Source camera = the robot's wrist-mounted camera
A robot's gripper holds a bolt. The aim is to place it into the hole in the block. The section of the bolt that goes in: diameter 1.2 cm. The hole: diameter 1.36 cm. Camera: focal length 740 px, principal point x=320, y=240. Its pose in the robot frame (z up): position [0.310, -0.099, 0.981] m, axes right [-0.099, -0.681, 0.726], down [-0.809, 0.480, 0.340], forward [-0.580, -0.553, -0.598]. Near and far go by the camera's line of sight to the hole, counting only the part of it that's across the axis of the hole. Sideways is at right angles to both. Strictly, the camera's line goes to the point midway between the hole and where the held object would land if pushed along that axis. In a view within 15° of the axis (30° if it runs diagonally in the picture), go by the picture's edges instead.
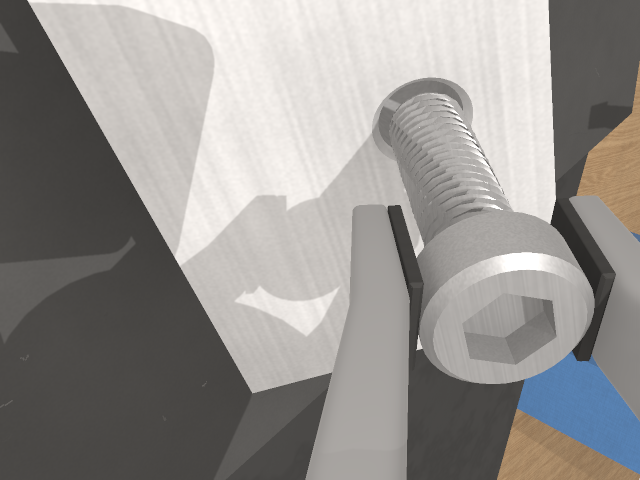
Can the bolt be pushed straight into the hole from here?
No. Swing the bolt's back end 8° away from the viewer, pivoting on its tip. Shift the bolt 0.6 mm away from the viewer. Then slide it straight in.
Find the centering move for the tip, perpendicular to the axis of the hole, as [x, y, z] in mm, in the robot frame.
[-0.6, 0.0, -0.1]
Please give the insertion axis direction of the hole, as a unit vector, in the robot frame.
[0.14, -0.64, -0.76]
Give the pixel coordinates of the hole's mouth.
x=422, y=122
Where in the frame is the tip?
x=425, y=125
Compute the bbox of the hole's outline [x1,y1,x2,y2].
[380, 85, 465, 157]
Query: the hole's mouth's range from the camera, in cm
11.8 cm
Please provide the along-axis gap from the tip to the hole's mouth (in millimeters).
1.8 mm
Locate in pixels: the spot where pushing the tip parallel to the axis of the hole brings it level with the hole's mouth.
x=423, y=119
